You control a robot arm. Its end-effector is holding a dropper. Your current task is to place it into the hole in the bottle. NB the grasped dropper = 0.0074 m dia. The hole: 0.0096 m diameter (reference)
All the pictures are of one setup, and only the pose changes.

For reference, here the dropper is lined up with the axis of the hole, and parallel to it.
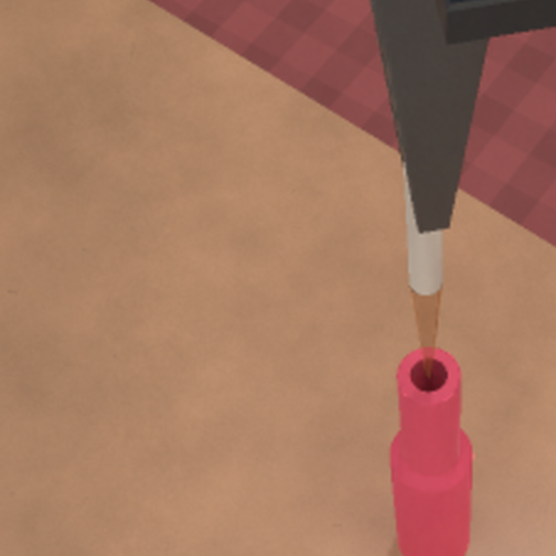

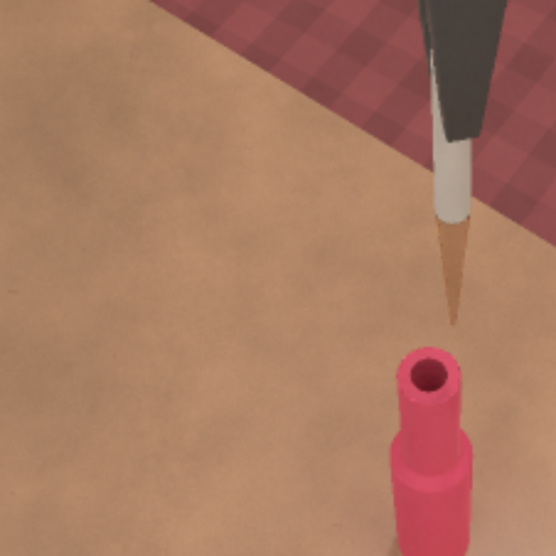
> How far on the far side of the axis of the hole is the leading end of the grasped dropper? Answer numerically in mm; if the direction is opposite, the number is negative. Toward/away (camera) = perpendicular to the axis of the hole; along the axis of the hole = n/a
2

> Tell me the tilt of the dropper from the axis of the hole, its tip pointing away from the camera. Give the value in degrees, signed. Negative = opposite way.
-2

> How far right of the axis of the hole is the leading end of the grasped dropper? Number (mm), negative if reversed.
6

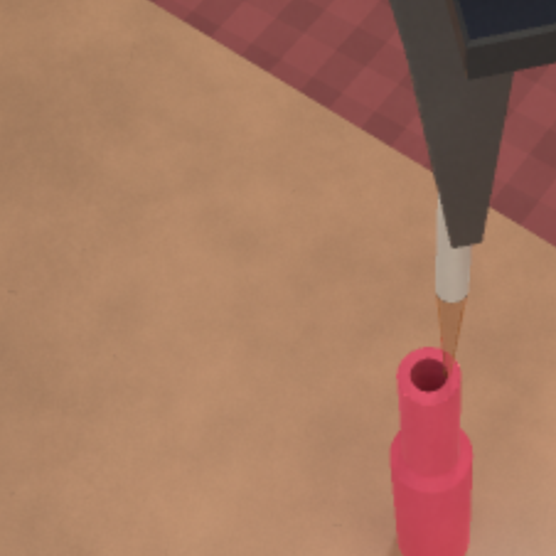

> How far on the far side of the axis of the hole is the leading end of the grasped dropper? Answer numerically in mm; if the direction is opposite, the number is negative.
0

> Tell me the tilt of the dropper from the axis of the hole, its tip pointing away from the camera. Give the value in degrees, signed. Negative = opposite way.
2

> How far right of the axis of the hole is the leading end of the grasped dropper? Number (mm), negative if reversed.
5

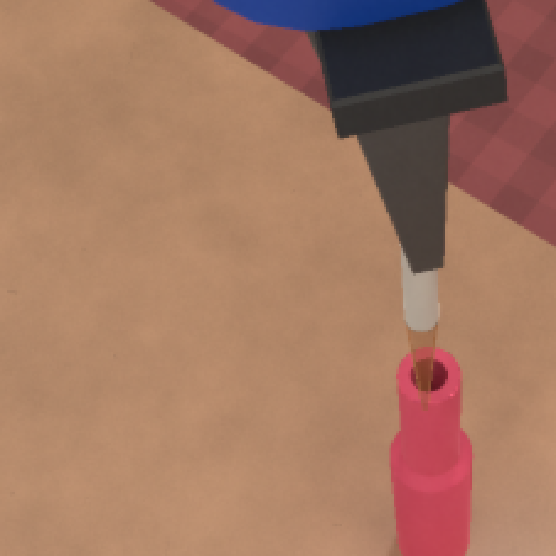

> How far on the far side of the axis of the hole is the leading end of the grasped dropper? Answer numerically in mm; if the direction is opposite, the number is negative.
-10

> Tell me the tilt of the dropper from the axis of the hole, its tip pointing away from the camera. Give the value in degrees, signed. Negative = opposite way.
0

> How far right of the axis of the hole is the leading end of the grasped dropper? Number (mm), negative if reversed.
-1

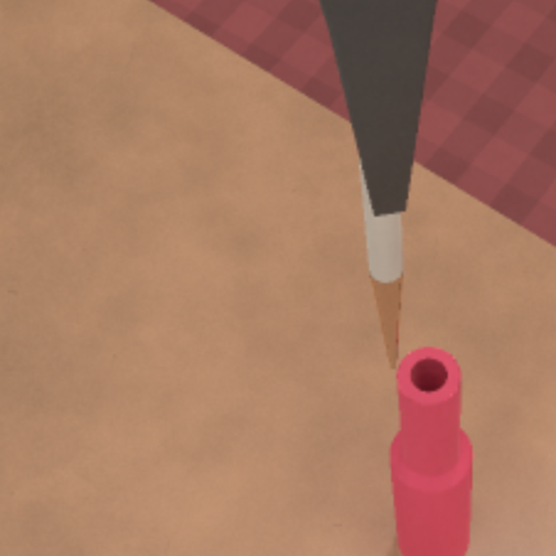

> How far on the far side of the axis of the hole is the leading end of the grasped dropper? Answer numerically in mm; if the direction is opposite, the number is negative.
-3

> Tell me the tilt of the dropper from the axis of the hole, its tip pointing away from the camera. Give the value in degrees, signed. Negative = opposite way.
0

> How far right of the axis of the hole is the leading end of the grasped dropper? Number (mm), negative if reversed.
-9

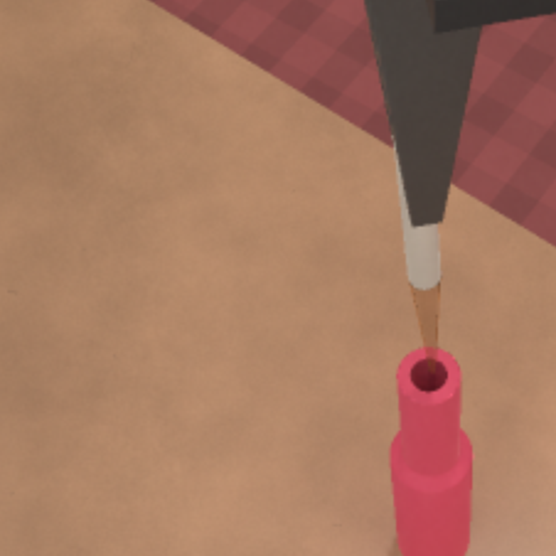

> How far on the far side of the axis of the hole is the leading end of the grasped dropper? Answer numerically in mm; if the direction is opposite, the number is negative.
1

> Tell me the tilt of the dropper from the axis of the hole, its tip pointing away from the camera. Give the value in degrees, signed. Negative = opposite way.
0

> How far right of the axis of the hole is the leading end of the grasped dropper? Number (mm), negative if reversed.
1

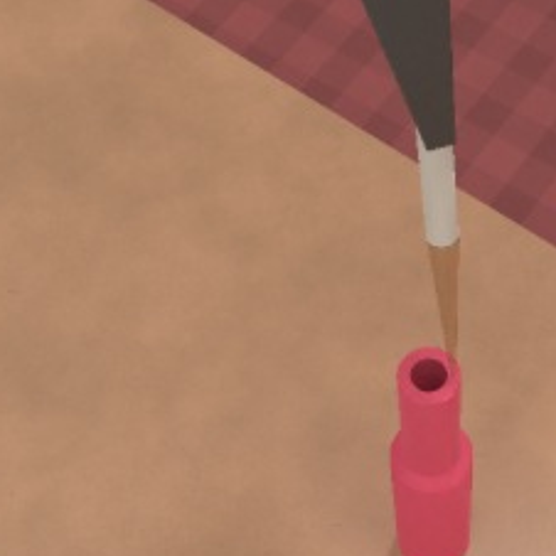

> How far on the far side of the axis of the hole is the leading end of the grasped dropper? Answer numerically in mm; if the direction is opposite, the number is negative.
-1

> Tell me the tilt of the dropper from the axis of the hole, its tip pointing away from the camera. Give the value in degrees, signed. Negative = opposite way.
-16

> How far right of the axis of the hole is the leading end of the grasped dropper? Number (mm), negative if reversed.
6

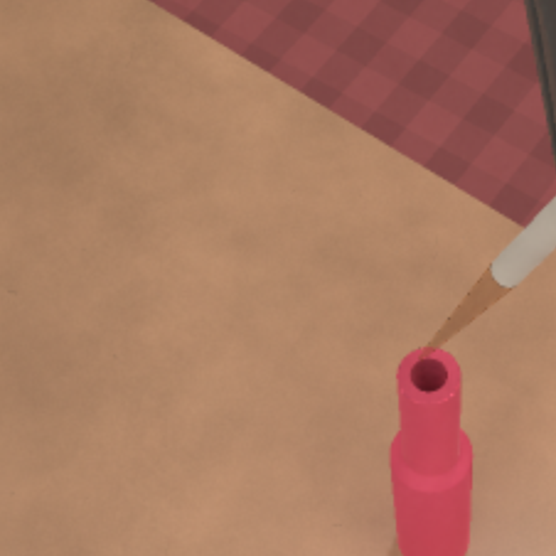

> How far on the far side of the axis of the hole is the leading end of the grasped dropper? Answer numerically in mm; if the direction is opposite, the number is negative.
0

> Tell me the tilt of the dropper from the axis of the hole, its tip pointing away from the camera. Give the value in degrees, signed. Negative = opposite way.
3

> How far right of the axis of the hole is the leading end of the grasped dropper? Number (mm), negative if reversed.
-2
